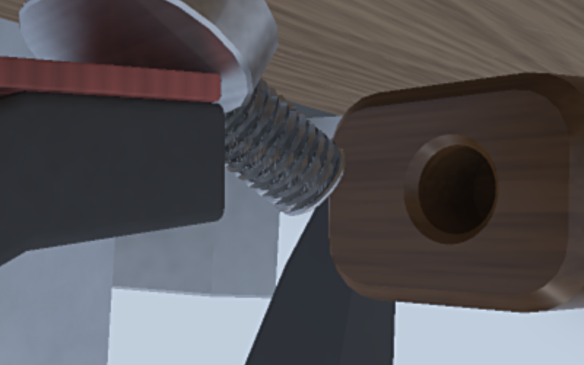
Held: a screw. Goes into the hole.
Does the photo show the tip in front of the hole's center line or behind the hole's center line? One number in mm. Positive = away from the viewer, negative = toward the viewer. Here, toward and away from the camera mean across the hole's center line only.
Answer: +3.5

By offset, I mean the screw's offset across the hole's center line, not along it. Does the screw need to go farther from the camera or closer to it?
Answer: Closer to the camera, by 3.5 mm.

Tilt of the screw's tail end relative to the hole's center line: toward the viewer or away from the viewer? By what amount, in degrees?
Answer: Away, 8°

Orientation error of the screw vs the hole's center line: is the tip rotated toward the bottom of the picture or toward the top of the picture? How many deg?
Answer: Down, 34°

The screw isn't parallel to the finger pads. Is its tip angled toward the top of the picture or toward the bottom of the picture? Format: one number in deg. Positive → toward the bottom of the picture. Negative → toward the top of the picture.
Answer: +34

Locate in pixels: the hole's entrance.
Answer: (448, 189)

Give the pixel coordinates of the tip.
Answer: (313, 182)

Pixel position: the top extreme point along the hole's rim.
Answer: (450, 144)

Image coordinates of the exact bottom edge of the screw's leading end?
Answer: (292, 217)

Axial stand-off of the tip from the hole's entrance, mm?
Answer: 14.0 mm

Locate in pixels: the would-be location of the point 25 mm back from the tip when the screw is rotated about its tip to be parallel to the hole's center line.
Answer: (81, 178)

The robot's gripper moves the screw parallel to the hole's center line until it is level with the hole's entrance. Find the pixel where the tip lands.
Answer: (418, 183)
